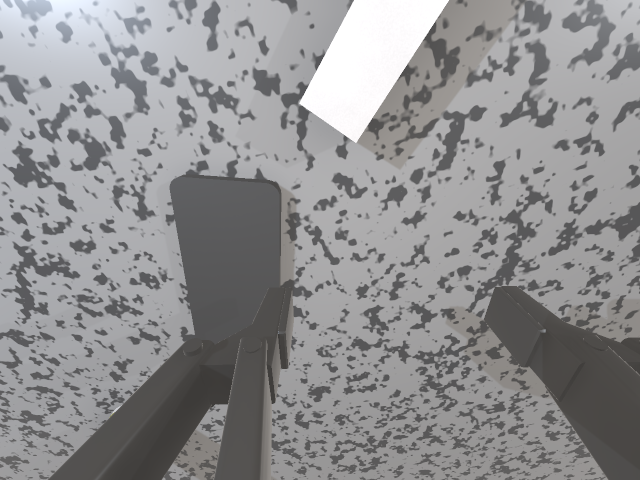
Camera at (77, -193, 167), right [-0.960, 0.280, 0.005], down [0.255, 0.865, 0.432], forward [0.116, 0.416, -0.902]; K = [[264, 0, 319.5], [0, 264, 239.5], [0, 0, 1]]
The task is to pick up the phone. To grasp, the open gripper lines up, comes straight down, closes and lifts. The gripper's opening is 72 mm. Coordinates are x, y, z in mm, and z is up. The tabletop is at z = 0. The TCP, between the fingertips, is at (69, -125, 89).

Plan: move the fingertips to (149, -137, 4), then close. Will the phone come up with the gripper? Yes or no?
No

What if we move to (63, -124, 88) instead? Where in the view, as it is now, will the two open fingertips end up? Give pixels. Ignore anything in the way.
(309, 301) and (503, 300)

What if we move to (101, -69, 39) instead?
(280, 331) and (392, 330)

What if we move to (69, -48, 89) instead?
(343, 424) and (490, 423)

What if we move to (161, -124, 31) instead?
(157, 277) and (276, 276)

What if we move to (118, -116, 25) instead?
(231, 266) and (346, 265)

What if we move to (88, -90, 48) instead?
(287, 310) and (412, 310)

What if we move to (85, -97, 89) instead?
(277, 364) and (448, 363)
